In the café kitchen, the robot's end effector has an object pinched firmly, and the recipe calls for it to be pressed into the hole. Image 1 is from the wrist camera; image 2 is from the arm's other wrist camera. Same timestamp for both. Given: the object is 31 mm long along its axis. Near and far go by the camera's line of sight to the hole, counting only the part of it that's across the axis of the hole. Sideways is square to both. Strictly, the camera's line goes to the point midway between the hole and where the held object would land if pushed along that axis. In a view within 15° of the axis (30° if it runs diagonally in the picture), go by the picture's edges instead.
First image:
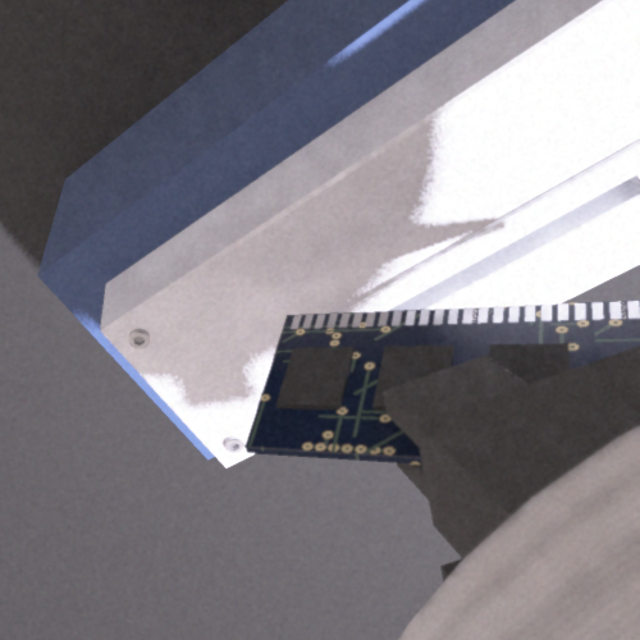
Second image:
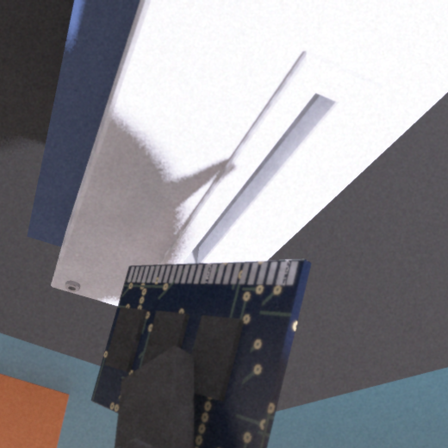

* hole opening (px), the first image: x=471, y=275
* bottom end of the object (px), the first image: x=446, y=311
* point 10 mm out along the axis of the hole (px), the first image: x=492, y=304
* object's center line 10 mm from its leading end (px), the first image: x=440, y=354
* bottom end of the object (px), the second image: x=200, y=264
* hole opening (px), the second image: x=241, y=202
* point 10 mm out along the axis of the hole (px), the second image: x=238, y=245
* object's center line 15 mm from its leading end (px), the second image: x=179, y=342
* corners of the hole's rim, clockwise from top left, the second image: x=315, y=94, x=336, y=103, x=196, y=268, x=182, y=264
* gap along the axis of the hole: 12 mm
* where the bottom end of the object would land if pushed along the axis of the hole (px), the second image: x=207, y=212
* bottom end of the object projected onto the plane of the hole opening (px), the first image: x=425, y=275

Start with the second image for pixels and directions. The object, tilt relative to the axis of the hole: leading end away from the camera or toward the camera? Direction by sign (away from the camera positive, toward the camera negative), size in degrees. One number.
-20

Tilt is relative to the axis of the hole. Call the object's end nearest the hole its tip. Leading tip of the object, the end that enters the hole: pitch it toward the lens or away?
Away

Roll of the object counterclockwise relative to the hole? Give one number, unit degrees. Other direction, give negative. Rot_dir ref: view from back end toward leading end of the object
-20

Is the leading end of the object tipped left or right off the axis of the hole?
right

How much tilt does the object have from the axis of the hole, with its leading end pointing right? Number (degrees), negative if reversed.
9

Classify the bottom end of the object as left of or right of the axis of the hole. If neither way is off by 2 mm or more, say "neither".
left

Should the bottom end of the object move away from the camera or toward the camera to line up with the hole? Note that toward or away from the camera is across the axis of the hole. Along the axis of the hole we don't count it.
toward

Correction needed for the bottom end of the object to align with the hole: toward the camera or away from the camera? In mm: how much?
toward, 4 mm
